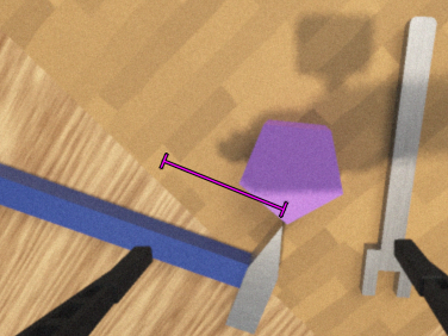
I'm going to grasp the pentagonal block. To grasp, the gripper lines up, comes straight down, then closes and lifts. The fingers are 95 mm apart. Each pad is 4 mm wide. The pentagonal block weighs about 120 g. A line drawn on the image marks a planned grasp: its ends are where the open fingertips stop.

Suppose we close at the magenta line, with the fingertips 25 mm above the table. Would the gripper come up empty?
Yes.
